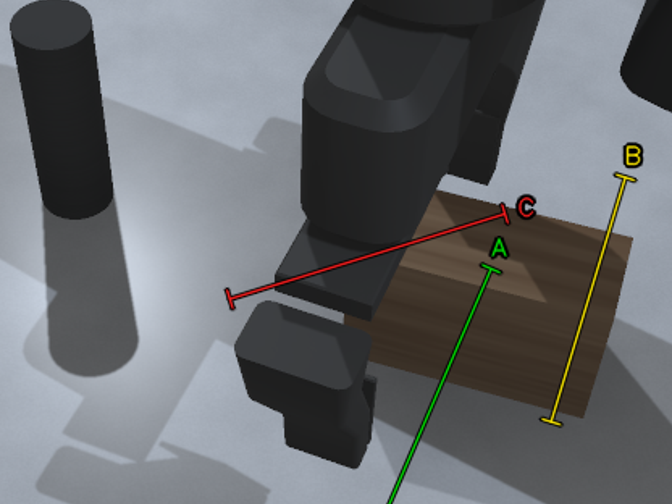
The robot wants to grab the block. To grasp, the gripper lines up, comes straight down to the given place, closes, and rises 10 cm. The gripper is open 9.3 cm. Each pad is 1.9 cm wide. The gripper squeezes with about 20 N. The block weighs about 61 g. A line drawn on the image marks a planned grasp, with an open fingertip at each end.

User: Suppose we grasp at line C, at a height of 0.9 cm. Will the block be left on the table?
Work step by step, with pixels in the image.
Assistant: Open fingertips: (229, 299) and (504, 213)
Way in: clear.
The fingers overlap it by 3.6 cm from their tips.
They meet a corner or a slope.
That's too steep for friction to hold.
Answer: Yes.
